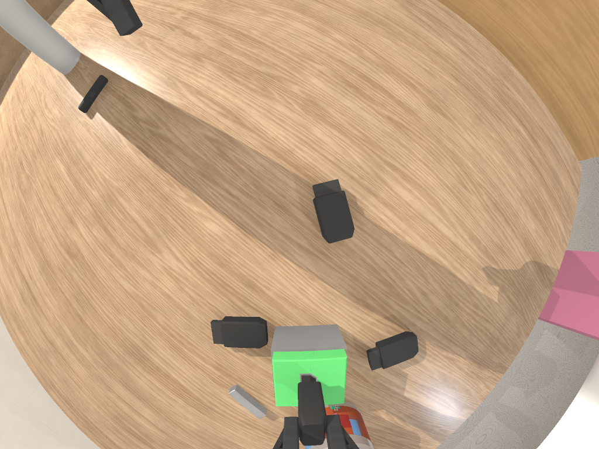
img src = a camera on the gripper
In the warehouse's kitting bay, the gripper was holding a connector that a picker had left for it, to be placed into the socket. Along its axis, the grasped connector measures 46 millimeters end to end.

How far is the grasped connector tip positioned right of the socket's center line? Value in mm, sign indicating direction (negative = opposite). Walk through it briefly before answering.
Tip at [308, 386], socket at [308, 386]
Gap along the axis ≈ 0.2 mm
Pushed straight in, it lands at [308, 386]
Its miss has a component of 0.2 px left
Scale that way ≈ 1.5 px/mm
Offset = 0.2 / 1.5 = 0.1 mm
So: -0.1
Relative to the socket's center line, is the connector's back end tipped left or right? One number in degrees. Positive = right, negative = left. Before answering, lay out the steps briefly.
Tip at [308, 386]
30 mm back along its center line: [311, 416]
If it were straight, that would be at [311, 416]
The difference has a component of 0.2 px right
At about 1.78 px/mm, that's 0.2 / 1.78 = 0.1 mm
Its back end leans asin(0.1 / 30) = 0° that way
So: 0
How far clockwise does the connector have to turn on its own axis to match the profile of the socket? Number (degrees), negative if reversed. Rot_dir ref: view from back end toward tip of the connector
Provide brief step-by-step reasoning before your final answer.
Across its tip, its midline runs from [301, 387] to [315, 386]
Matched to the socket, that would run from [301, 387] to [315, 386]
So it's rolled about 0°
So: 0
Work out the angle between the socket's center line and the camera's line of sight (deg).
38°
